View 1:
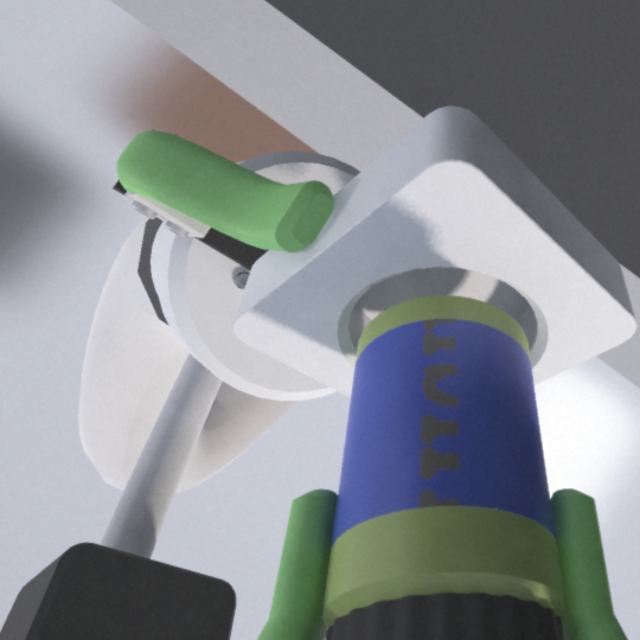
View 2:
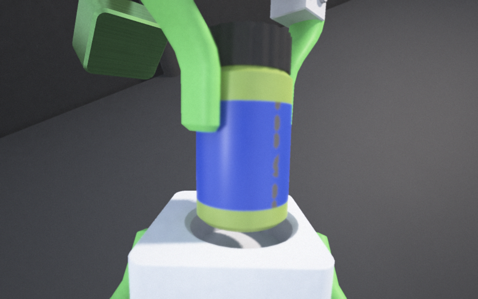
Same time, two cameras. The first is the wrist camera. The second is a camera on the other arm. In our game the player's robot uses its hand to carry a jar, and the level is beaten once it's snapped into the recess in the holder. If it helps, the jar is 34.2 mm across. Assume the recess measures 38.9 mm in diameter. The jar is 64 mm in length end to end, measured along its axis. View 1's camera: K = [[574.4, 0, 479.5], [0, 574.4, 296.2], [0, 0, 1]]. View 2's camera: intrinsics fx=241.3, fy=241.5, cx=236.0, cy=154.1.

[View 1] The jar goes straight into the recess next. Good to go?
No. Tilt the jar's rear end 2° to the far side, pivoting on its leading end. Then guide it straight in.
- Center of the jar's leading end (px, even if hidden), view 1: [443, 348]
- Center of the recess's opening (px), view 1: [443, 342]
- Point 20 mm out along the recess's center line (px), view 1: [441, 428]
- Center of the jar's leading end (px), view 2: [241, 215]
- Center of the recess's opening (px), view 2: [241, 218]
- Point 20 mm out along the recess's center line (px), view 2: [243, 167]
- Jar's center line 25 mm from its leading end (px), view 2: [242, 150]
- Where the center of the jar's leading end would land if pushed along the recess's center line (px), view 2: [241, 218]
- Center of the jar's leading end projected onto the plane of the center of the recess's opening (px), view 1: [443, 342]
